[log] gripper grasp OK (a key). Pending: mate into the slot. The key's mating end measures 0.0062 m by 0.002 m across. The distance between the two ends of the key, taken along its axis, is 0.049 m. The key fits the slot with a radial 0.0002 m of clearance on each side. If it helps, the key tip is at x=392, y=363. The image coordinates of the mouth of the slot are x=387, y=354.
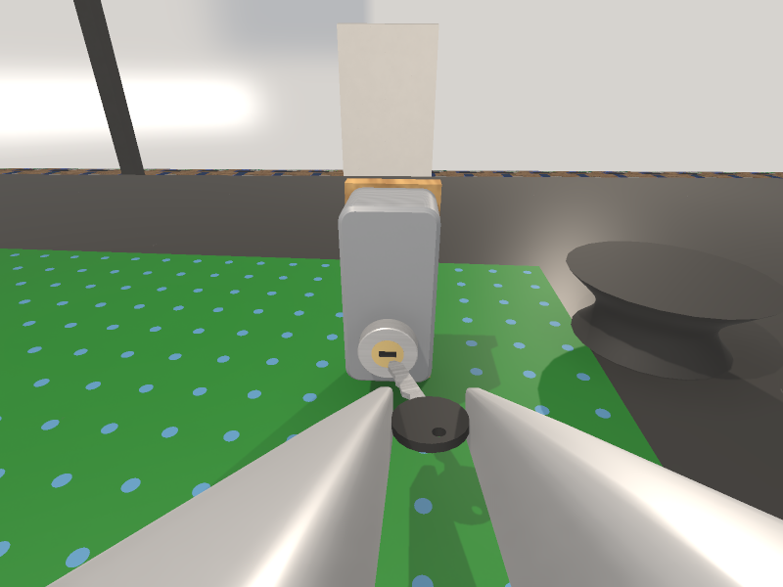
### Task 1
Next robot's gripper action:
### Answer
Tilt the key's back end 19 degrees to the left and 9 degrees away from the viewer, pivoting on its leading end. Move the key 2 mm to the left and 3 mm toward the viewer. Then push it straight in.
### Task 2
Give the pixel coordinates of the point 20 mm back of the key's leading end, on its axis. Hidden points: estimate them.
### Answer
x=409, y=390
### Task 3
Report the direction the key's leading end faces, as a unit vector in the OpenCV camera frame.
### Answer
[-0.28, -0.33, 0.90]
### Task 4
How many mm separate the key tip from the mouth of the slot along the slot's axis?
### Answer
2 mm
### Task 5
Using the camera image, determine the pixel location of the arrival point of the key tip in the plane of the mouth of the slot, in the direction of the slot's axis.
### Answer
x=392, y=360
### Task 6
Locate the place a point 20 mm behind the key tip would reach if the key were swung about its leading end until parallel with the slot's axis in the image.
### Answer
x=389, y=398
